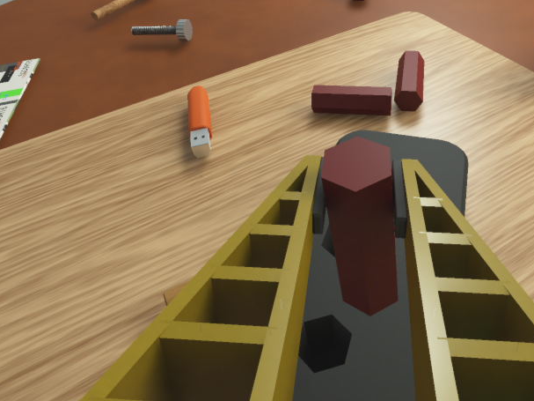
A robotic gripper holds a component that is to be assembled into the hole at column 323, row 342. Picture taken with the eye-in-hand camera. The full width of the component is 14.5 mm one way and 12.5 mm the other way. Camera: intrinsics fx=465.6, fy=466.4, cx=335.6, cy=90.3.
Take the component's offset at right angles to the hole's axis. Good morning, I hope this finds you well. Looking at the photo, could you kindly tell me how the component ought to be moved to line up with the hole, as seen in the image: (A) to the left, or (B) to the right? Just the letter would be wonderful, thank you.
A
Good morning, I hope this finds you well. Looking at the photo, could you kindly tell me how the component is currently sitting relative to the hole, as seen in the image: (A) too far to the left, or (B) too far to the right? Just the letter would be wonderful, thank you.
B
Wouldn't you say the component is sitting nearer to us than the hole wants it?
Yes
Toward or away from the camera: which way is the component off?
Toward the camera
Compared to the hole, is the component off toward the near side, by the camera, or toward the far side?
Toward the near side, 1.5 mm.
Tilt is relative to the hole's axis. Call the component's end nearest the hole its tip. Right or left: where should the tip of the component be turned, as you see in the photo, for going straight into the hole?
left
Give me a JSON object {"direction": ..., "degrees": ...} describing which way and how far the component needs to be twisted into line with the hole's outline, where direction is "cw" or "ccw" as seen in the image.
{"direction": "cw", "degrees": 12.2}
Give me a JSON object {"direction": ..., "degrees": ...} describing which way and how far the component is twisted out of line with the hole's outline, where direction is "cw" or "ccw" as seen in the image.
{"direction": "ccw", "degrees": 12.2}
